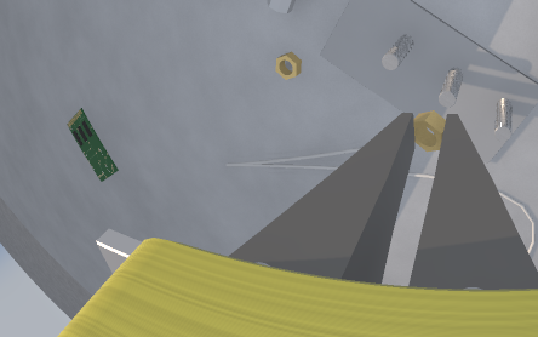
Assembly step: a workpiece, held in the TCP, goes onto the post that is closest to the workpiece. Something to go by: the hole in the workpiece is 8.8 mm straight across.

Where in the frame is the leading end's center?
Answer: [435, 126]

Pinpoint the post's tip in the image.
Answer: [447, 99]

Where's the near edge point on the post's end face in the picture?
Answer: [449, 92]

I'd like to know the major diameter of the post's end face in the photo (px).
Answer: 18 px

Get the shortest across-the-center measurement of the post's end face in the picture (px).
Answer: 16 px

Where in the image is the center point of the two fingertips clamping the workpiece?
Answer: [431, 129]

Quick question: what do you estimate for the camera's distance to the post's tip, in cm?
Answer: 19.1 cm

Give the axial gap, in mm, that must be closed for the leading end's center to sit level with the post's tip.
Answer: 32.2 mm

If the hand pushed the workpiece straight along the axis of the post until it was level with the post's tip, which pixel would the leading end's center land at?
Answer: [447, 91]

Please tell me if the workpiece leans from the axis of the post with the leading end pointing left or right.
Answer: right

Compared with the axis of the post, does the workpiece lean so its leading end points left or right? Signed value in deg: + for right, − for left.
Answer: 16

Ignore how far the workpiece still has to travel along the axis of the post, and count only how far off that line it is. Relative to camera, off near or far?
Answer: Near

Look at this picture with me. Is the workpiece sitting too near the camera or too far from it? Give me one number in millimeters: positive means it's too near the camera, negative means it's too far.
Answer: +3.6 mm

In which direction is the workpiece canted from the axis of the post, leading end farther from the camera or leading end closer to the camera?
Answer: closer

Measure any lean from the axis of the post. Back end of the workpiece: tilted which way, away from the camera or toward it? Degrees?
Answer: Away from the camera, 17°
